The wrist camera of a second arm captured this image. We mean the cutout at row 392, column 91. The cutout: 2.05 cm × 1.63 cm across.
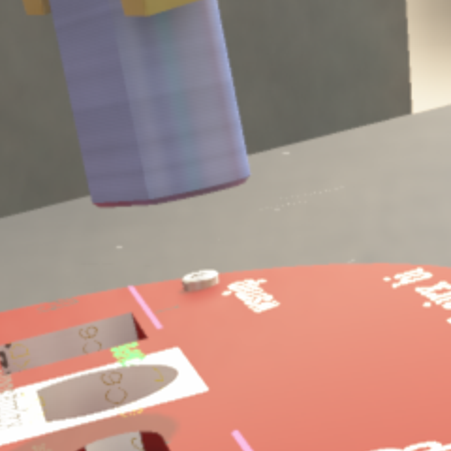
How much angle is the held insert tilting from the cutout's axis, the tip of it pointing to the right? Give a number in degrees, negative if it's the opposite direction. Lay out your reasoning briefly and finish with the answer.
Tip at x=165, y=197
10 mm back along its center line: x=147, y=107
If it were straight, that would be at x=145, y=108
The difference has a component of 2.9 px to the right
At about 9.14 px/mm, that's 2.9 / 9.14 = 0.3 mm
Its back end leans asin(0.3 / 10) = 2° that way, so its tip points to the left
Answer: -2
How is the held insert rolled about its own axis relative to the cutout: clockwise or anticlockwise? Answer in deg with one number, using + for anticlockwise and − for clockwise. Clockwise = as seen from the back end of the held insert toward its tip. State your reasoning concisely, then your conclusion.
Across its tip, its midline runs from x=109, y=210 to x=220, y=185
Matched to the cutout, that would run from x=104, y=210 to x=226, y=185
So it's rolled about 18° anticlockwise
Answer: +18
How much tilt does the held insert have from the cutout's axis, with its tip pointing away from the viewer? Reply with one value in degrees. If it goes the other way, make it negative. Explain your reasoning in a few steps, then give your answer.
Tip at x=165, y=197
10 mm back along its center line: x=147, y=107
If it were straight, that would be at x=145, y=108
The difference has a component of 0.8 px away from the viewer
At about 0.92 px/mm, that's 0.8 / 0.92 = 0.9 mm
Its back end leans asin(0.9 / 10) = 5° that way, so its tip points toward the viewer
Answer: -5
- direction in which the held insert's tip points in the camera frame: [0.19, 0.97, 0.18]
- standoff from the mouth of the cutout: 20.1 mm
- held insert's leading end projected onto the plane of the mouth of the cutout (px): x=206, y=369
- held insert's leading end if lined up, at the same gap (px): x=48, y=222
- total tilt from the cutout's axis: 5°
